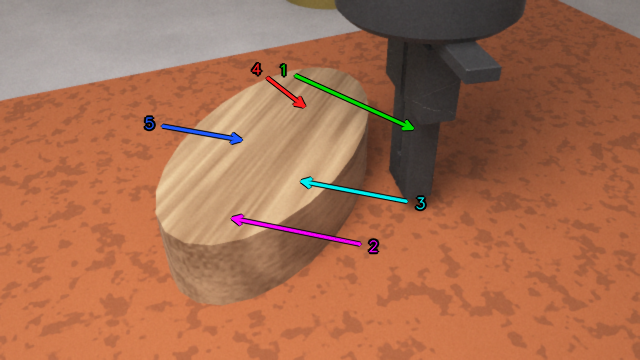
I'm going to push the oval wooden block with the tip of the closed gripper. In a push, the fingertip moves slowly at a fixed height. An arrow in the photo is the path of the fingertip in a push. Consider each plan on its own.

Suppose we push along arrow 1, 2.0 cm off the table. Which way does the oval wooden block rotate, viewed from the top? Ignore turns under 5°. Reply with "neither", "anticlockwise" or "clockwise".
clockwise

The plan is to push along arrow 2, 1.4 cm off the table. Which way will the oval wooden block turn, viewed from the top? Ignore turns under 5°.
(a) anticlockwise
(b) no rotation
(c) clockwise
c
